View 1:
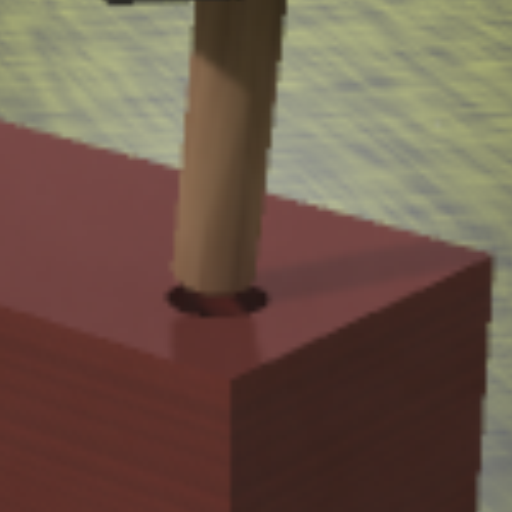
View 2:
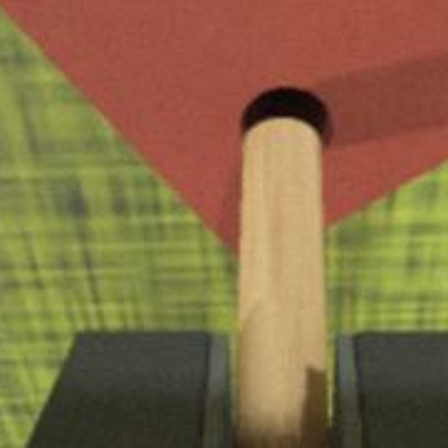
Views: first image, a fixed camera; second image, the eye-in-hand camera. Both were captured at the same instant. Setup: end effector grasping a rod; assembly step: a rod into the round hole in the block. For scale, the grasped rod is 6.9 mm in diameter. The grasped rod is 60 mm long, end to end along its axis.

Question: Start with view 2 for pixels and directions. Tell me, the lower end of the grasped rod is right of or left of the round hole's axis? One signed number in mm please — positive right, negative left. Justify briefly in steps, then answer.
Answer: Tip at (282, 141), round hole at (286, 129)
Gap along the axis ≈ 1.9 mm
Pushed straight in, it lands at (282, 130)
Its miss has a component of 4.3 px left
Scale that way ≈ 10.89 px/mm
Offset = 4.3 / 10.89 = 0.4 mm
So: -0.4
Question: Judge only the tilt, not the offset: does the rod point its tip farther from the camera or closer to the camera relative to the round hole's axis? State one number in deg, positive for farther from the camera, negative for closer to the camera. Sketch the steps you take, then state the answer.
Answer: If it were straight, the rod would be seen about 31° from end-on
It's seen about 46° from end-on
Its rear end leans 46 - 31 = 15° farther from the camera, so its tip points closer to the camera
So: -15
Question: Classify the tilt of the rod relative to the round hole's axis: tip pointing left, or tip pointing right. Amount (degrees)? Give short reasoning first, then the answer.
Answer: Tip at (282, 141)
20 mm back along its center line: (282, 331)
If it were straight, that would be at (281, 284)
The difference has a component of 0.3 px right
At about 13.36 px/mm, that's 0.3 / 13.36 = 0.0 mm
Its rear end leans asin(0.0 / 20) = 0° that way
So: 0°
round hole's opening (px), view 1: (217, 298)
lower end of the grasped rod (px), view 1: (213, 277)
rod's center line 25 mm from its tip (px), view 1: (240, 4)
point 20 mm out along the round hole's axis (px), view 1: (219, 59)
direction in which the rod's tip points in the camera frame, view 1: [-0.12, 0.73, 0.68]
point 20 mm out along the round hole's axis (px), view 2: (287, 266)
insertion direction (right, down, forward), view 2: [0.00, -0.67, 0.74]
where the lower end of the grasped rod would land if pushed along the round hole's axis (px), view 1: (213, 299)
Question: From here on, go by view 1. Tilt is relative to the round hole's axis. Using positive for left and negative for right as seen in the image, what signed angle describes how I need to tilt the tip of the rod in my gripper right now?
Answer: -4°
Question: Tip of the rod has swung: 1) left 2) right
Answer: 1
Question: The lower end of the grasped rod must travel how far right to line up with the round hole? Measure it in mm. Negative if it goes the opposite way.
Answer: 0.3
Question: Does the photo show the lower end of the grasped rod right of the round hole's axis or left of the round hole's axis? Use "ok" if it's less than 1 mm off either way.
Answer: ok
